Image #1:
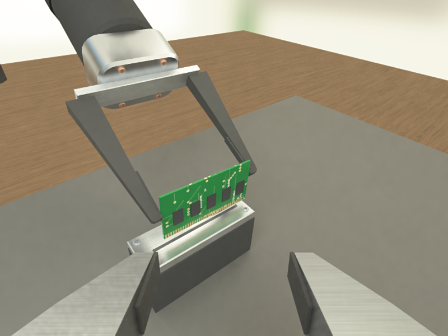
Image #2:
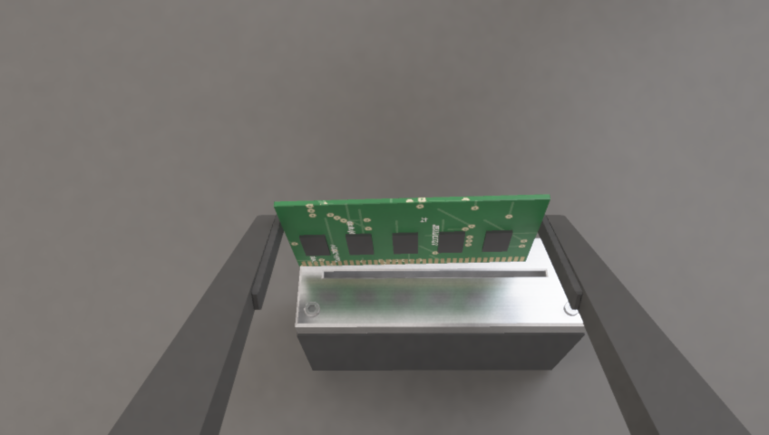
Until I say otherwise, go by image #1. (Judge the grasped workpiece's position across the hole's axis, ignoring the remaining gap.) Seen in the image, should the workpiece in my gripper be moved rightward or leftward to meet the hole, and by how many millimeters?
Leftward, 7.5 mm
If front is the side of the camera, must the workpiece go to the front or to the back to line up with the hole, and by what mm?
To the front, 3.5 mm.
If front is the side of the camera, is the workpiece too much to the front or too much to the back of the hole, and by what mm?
Too much to the back, 3.5 mm.
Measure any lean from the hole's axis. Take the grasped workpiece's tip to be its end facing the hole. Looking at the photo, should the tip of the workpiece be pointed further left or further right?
It should be pointed further right.
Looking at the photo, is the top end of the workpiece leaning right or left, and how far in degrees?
Right, 1.8°
